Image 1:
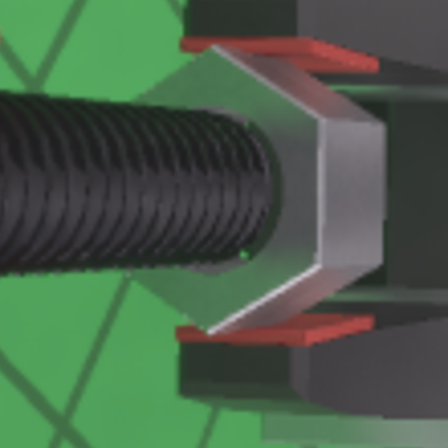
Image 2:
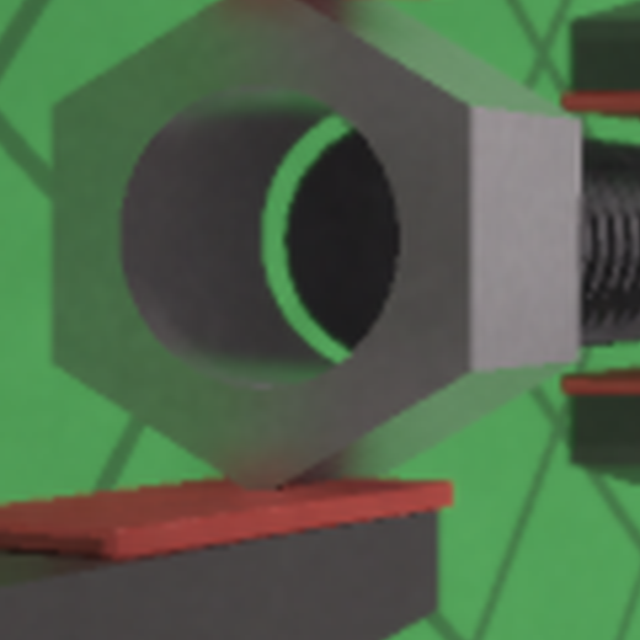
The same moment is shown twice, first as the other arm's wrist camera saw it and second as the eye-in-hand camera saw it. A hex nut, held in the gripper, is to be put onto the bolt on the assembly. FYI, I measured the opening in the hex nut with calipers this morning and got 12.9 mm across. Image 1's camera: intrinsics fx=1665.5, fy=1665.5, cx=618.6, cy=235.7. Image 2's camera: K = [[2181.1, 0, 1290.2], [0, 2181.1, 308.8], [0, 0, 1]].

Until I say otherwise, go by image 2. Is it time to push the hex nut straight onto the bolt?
Yes. It's lined up and straight, so guide it straight on.
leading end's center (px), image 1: [209, 190]
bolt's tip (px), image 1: [209, 188]
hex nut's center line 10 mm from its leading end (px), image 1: [277, 191]
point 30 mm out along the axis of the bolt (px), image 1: [388, 192]
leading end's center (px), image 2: [389, 238]
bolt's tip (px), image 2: [392, 242]
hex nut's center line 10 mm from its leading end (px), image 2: [260, 237]
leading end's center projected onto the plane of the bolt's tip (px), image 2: [391, 238]
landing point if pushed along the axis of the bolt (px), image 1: [208, 190]
